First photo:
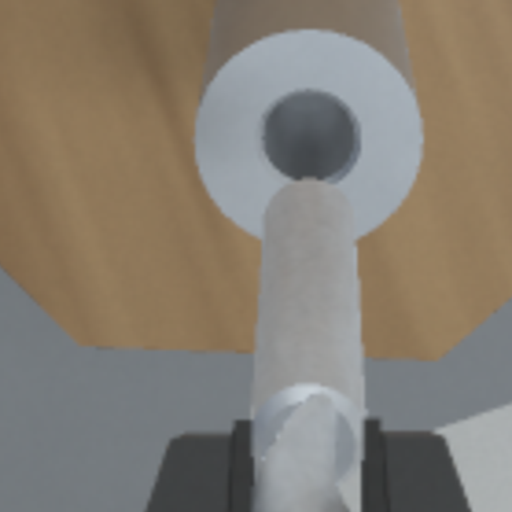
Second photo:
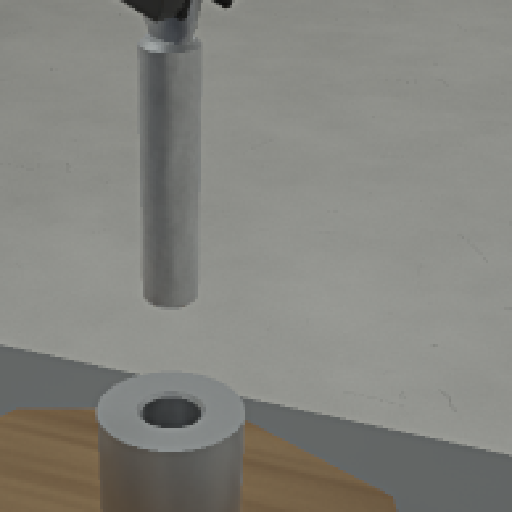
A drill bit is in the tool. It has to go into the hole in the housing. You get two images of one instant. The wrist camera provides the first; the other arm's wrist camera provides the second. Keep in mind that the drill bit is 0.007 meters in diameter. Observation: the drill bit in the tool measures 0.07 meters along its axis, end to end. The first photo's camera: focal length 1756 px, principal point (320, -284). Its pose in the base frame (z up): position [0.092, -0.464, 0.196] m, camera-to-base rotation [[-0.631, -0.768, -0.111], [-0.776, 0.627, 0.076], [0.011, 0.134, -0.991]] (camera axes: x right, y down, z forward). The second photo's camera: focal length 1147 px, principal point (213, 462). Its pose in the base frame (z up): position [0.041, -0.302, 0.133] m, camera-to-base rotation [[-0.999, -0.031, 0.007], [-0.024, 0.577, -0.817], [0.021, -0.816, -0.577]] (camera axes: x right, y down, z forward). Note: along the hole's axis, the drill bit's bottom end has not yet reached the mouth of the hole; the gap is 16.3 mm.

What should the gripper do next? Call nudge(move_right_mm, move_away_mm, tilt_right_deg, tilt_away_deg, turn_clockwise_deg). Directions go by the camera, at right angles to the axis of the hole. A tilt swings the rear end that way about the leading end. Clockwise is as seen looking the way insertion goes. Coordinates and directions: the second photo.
nudge(0.1, -0.1, 0, 0, 0)
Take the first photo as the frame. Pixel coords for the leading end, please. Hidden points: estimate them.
(309, 218)
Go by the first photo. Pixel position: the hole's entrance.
(308, 140)
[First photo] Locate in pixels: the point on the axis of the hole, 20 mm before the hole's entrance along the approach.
(309, 240)
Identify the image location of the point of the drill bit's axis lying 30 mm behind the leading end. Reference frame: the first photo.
(308, 431)
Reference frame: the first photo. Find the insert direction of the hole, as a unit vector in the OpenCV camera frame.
[-0.01, -0.13, 0.99]
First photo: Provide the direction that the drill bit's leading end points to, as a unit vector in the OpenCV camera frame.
[0.00, -0.14, 0.99]
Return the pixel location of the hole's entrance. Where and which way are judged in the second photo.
(171, 409)
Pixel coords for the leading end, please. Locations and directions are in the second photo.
(170, 298)
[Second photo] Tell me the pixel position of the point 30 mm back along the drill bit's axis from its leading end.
(169, 51)
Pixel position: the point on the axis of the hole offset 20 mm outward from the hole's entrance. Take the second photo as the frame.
(171, 271)
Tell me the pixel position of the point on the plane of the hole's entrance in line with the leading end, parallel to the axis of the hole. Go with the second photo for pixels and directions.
(170, 409)
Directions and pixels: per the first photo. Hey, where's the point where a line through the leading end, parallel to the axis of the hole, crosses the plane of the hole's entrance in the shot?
(308, 139)
